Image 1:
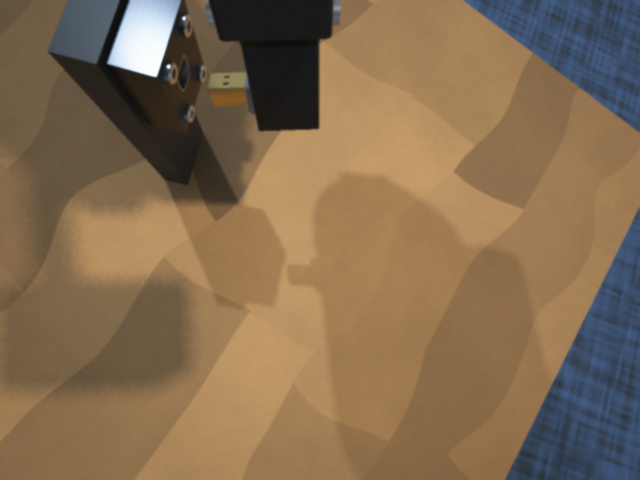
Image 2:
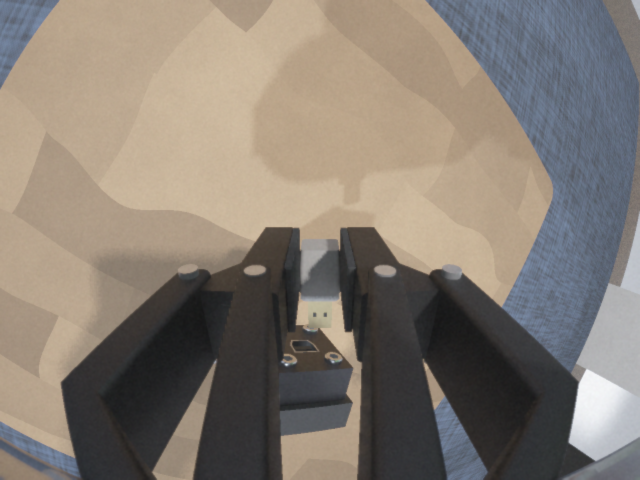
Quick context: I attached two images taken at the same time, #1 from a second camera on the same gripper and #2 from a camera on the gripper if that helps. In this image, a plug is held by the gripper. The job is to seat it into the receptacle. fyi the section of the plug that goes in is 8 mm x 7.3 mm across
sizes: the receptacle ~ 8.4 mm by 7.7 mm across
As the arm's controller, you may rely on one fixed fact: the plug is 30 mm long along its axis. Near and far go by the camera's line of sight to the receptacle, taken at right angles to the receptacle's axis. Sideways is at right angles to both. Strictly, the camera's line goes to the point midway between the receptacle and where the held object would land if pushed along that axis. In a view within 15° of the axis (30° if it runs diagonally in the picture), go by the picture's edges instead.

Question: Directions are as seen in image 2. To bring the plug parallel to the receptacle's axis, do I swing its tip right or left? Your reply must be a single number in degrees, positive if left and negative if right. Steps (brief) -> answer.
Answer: Tip at (319, 322)
20 mm back along its center line: (319, 272)
If it were straight, that would be at (330, 269)
The difference has a component of 10.2 px left
At about 3.01 px/mm, that's 10.2 / 3.01 = 3.4 mm
Its tail end leans asin(3.4 / 20) = 10° that way, so its tip points right
Final answer: 10
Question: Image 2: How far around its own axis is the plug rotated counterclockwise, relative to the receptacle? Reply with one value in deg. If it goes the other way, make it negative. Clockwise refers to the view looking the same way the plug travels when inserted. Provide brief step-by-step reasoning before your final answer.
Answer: Across its tip, its midline runs from (308, 322) to (331, 322)
Matched to the receptacle, that would run from (309, 324) to (330, 319)
So it's rolled about 22° clockwise
Final answer: -22
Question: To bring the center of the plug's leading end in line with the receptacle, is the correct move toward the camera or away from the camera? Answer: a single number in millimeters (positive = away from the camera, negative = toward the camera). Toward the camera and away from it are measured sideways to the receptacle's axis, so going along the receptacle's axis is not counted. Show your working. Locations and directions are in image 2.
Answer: Image 2: tip at (319, 322), receptacle at (303, 345)
Image 1: tip at (211, 91), receptacle at (183, 75)
Let g be the gap along the axis, d the offset away from image 2's camera, and s the offset to the right in image 2
s ≈ 4.2 mm
In image 2 it looks 9.5 mm out along the axis: 0.88 g + 0.48 d - 0.01 s = 9.5
In image 1 it looks 2.5 mm across the axis (down is positive): 0.85 d + 0.53 s = 2.5
Solving: g = 10.7 mm, d = 0.3 mm
Final answer: -0.3
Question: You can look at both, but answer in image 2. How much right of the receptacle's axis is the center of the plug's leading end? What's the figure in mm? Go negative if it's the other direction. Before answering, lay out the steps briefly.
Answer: Tip at (319, 322), receptacle at (303, 345)
Gap along the axis ≈ 10.7 mm
Pushed straight in, it lands at (314, 347)
Its miss has a component of 11.5 px right
Scale that way ≈ 2.73 px/mm
Offset = 11.5 / 2.73 = 4.2 mm
Final answer: 4.2
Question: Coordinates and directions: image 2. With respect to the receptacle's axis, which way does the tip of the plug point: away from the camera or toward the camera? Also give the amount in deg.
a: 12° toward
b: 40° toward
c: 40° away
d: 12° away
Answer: d
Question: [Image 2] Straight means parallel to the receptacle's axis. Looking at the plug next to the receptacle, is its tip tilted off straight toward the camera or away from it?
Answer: Its tip is tilted off away from the camera.
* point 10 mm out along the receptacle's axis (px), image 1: (213, 83)
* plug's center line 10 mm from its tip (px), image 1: (242, 90)
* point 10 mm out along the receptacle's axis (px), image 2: (307, 321)
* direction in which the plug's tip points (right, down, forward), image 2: [0.00, 0.93, 0.36]
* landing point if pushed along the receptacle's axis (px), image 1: (179, 82)
